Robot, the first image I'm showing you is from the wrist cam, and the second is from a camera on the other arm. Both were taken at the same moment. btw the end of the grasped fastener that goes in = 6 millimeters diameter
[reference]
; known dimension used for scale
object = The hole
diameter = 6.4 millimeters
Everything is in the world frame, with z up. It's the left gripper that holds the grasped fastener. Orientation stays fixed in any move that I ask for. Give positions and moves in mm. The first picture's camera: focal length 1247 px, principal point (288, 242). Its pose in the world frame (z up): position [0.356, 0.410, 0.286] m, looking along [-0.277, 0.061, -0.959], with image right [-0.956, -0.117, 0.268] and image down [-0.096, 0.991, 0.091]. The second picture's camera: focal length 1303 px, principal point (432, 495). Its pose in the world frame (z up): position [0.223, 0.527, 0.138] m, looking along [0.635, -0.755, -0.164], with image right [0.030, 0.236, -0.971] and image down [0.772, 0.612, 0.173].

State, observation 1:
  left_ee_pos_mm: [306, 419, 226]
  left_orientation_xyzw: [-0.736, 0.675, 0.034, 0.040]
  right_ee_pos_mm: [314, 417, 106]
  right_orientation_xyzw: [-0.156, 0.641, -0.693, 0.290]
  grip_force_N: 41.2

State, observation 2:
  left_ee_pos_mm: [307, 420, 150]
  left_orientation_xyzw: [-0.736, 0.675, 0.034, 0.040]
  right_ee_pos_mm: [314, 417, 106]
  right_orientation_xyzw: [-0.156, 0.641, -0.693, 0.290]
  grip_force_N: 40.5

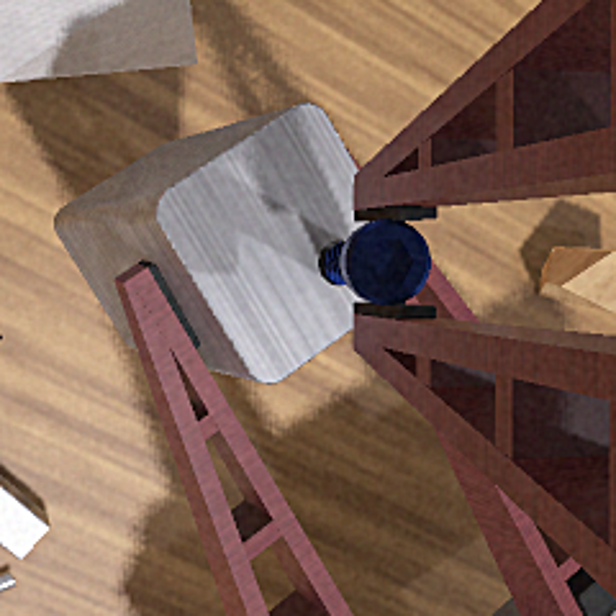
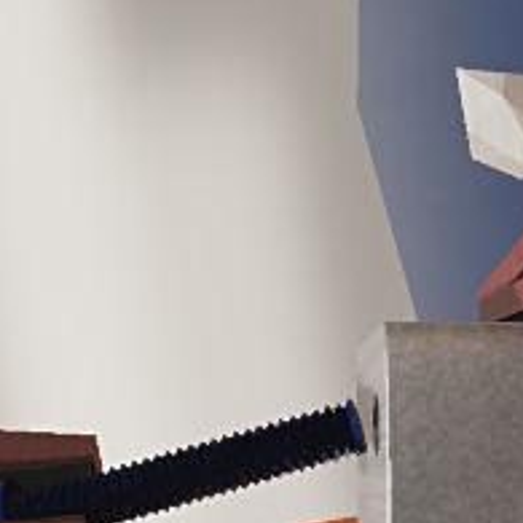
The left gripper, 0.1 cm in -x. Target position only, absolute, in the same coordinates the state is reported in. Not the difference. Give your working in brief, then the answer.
Now at [307, 420, 150]
Move by [-1, 0, 0]
x: 307 - 1 = 306
y: 420 + 0 = 420
z: 150 + 0 = 150
So: [306, 420, 150]
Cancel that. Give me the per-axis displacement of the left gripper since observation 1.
[1, 1, -76]
